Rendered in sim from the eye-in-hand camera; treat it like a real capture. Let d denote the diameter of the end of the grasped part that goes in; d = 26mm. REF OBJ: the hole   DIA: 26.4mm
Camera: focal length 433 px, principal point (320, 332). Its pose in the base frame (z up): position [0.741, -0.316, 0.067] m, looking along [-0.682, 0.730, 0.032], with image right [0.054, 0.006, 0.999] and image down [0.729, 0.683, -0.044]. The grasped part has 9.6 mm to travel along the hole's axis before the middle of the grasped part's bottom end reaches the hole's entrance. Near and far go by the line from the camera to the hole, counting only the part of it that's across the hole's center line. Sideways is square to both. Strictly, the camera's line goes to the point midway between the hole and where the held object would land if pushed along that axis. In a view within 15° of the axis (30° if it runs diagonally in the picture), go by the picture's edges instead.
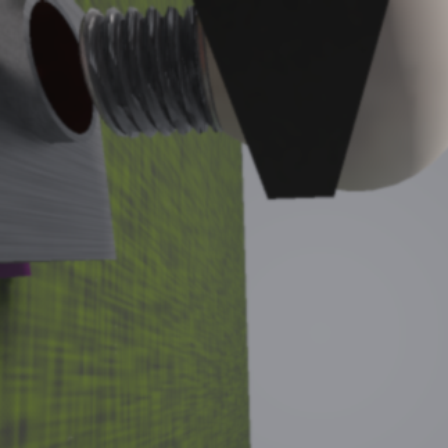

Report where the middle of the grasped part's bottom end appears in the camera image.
(106, 78)
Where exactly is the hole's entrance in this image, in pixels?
(65, 71)
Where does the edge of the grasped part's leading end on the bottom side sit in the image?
(120, 133)
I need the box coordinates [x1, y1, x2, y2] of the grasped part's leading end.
[78, 15, 128, 133]
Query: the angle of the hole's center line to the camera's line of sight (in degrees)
66°
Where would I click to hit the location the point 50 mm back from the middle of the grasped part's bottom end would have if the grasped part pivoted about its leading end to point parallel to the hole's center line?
(322, 72)
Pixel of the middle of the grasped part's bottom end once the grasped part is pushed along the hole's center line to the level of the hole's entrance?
(64, 79)
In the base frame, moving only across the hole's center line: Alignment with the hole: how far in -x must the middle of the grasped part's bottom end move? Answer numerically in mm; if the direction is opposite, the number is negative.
1.9
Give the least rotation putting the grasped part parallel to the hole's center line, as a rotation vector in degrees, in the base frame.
[-1, 0, 0]
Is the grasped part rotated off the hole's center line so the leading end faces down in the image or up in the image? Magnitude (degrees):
down, 1°
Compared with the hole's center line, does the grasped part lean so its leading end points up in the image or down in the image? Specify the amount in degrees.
down, 1°
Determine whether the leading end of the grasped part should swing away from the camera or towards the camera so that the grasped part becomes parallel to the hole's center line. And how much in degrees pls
towards, 1°
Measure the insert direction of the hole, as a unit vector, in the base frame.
[0.00, 0.00, -1.00]
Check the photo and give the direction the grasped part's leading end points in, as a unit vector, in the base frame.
[-0.01, 0.02, -1.00]
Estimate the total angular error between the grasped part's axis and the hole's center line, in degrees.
1°
